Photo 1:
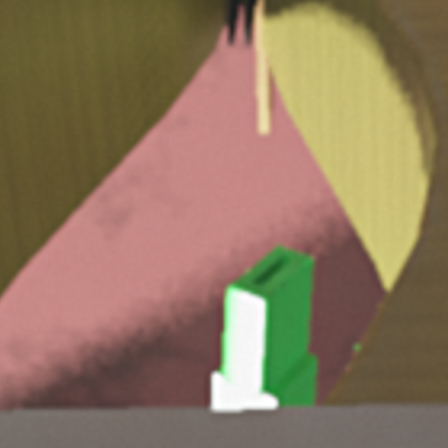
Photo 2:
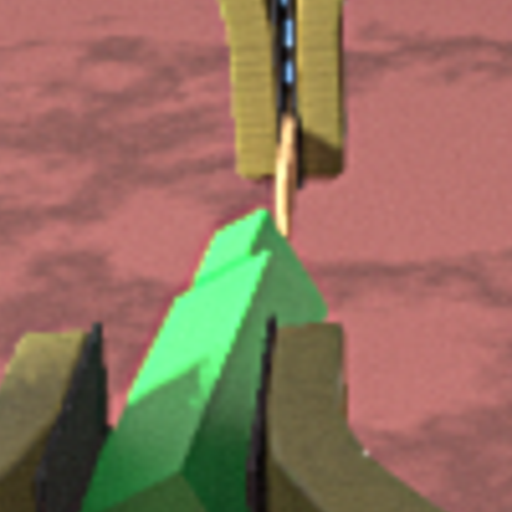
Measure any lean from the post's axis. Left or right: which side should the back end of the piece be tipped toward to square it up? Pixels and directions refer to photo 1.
Right

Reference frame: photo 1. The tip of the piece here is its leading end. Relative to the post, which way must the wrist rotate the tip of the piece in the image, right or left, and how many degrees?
Left, 4 degrees

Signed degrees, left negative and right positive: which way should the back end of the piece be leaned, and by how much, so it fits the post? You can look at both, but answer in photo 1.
+4°
